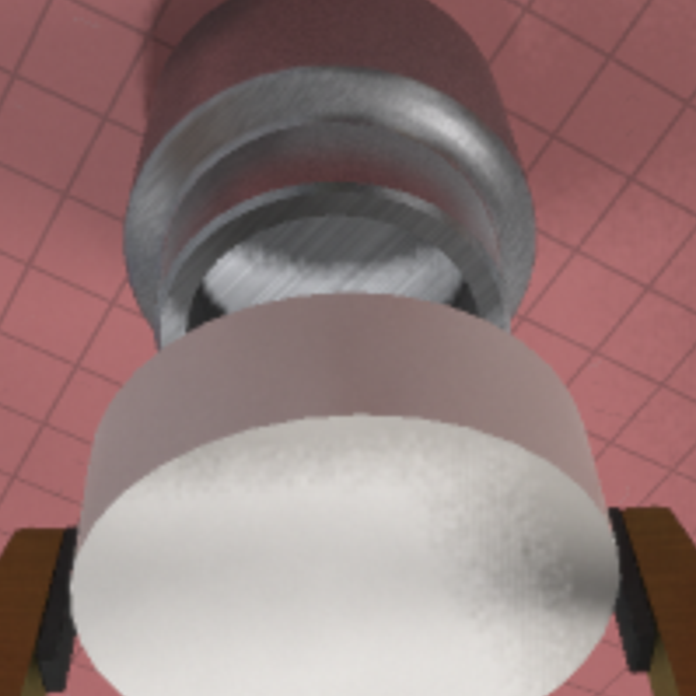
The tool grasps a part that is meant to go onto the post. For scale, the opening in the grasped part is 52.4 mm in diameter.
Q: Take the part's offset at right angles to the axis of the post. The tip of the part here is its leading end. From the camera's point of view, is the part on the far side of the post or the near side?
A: The near side

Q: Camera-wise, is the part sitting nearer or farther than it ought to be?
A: nearer

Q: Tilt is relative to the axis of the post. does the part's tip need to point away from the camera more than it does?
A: yes

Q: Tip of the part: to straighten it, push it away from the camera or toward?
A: Away
